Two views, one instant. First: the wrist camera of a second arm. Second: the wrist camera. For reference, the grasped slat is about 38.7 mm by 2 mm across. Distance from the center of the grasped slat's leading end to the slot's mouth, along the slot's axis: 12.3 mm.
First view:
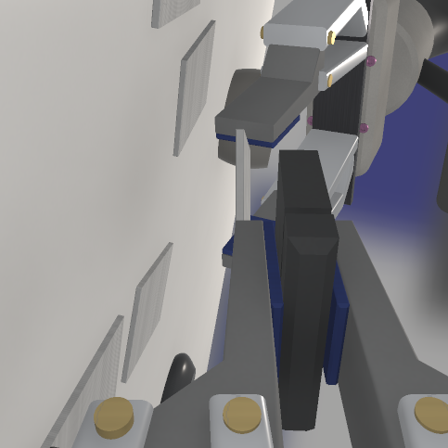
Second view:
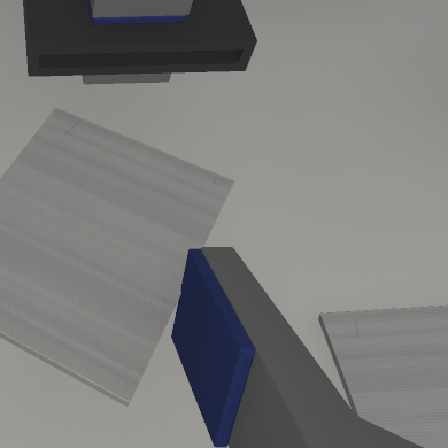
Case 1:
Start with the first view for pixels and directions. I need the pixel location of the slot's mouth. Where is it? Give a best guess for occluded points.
(291, 241)
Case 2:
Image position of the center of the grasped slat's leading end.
(239, 208)
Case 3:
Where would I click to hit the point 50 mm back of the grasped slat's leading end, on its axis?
(247, 206)
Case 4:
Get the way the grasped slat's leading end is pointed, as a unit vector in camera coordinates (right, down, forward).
[-0.07, -0.04, -1.00]
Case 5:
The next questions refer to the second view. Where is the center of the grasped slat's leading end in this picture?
(140, 145)
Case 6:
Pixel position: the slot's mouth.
(139, 59)
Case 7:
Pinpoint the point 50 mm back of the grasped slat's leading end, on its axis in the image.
(19, 338)
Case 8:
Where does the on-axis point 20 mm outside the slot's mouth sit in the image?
(156, 132)
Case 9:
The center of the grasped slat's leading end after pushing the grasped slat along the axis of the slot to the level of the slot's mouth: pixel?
(131, 102)
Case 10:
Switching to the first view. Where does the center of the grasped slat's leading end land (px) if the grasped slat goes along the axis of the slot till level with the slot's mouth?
(238, 238)
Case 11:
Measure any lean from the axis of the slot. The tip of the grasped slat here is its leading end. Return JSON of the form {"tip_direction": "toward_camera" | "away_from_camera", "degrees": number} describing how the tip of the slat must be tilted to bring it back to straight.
{"tip_direction": "away_from_camera", "degrees": 32}
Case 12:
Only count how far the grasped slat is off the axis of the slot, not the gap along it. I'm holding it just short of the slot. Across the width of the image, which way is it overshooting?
To the left.
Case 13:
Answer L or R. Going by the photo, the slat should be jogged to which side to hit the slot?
R
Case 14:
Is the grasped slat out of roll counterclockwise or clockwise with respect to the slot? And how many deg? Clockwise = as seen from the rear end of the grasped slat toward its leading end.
Clockwise, 2°
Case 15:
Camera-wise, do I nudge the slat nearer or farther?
farther
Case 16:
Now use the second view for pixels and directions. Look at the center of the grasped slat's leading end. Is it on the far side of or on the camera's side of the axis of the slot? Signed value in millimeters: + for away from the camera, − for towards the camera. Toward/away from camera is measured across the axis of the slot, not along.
11.2
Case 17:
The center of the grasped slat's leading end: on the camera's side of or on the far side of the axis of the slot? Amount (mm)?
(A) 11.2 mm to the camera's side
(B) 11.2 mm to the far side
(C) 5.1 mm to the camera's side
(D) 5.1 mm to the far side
B
